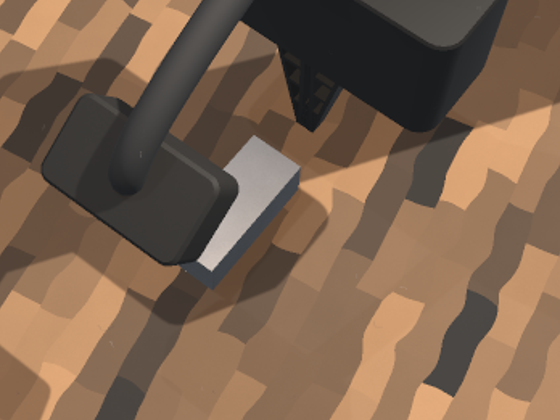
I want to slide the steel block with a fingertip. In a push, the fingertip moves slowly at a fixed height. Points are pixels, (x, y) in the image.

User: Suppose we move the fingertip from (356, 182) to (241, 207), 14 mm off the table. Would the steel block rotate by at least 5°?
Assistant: Yes
